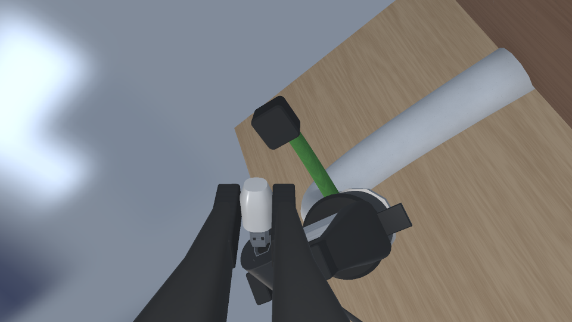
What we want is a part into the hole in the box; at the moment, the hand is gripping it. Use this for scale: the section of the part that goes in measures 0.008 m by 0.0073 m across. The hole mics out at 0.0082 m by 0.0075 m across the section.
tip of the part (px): (259, 240)
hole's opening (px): (262, 246)
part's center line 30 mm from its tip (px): (256, 191)
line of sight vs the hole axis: 50.4°
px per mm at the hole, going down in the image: 2.3
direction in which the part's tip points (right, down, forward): [0.00, 0.78, 0.62]
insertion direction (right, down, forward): [0.55, 0.64, 0.53]
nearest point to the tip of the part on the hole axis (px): (259, 243)
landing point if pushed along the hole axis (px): (262, 243)
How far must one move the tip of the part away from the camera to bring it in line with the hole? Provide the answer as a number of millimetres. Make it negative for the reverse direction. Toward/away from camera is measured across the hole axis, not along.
-1.3
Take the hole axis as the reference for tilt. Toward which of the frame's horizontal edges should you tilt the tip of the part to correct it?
Toward the top edge
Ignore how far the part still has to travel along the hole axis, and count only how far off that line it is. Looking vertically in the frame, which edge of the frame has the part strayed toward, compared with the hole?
The top edge
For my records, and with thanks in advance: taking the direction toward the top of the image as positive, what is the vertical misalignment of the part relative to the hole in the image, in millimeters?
+1.0 mm
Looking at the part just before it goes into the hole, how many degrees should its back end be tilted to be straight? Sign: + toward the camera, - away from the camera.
-21.9°
